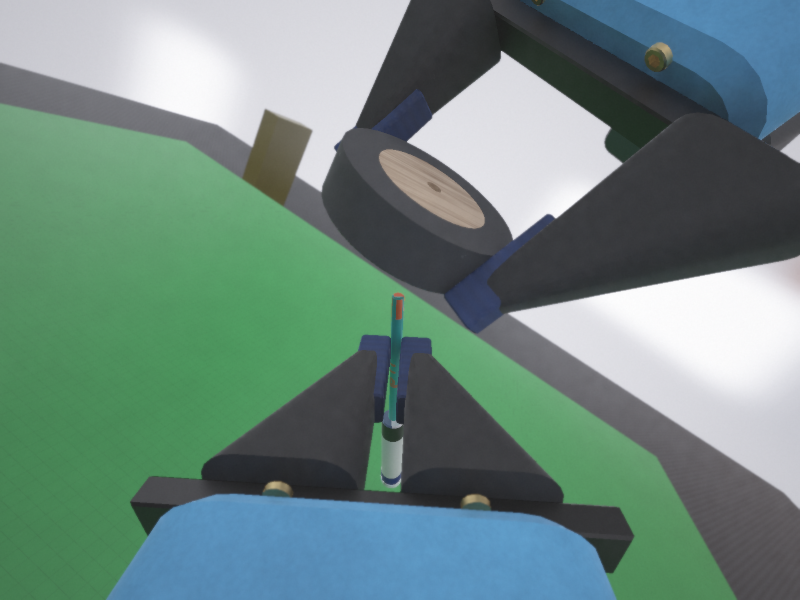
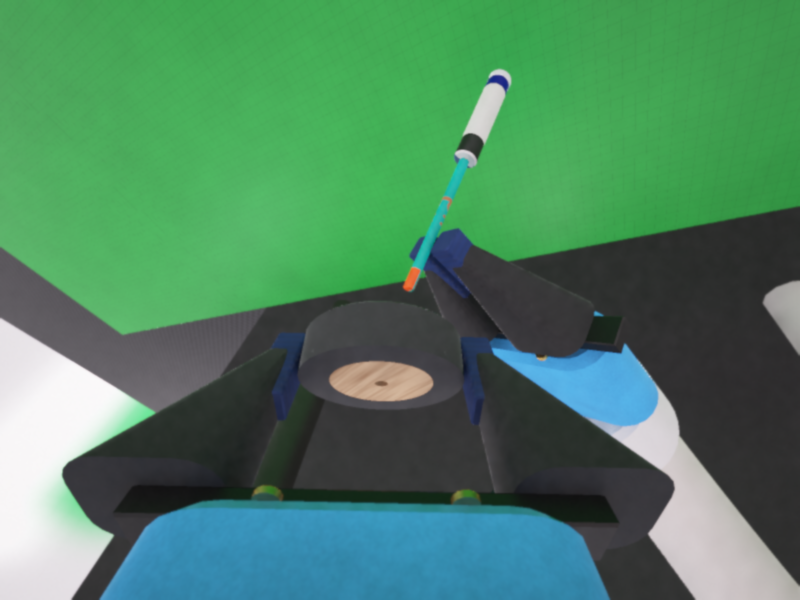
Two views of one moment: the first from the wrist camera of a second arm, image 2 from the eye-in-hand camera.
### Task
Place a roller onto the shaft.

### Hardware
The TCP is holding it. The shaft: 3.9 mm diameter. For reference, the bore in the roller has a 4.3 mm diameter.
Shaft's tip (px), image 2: [407, 289]
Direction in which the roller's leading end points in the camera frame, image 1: [-0.49, 0.65, 0.58]

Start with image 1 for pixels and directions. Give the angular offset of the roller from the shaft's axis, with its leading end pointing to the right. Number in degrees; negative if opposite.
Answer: -27

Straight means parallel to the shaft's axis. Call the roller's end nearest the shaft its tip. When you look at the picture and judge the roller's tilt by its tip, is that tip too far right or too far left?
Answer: The tip is too far left.
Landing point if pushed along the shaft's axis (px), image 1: [403, 293]
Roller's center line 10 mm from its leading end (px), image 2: [382, 371]
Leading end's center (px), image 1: [407, 229]
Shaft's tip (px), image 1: [398, 295]
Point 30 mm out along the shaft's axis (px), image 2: [373, 368]

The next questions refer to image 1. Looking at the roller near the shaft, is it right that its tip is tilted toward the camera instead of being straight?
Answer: No

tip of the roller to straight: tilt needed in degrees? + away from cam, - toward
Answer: -7°
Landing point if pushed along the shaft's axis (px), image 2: [408, 287]
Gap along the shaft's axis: 21 mm
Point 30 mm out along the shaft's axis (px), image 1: [402, 199]
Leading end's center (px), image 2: [383, 343]
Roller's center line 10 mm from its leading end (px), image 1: [425, 200]

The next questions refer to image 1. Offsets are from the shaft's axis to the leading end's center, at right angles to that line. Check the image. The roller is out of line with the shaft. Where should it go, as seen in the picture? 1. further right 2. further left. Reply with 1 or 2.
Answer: 2

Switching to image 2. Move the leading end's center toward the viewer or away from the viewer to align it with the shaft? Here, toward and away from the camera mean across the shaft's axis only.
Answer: Away

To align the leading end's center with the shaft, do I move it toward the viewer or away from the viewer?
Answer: Away

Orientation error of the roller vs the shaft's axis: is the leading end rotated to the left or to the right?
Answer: Left

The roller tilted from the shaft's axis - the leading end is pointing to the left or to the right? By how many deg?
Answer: Left, 18°
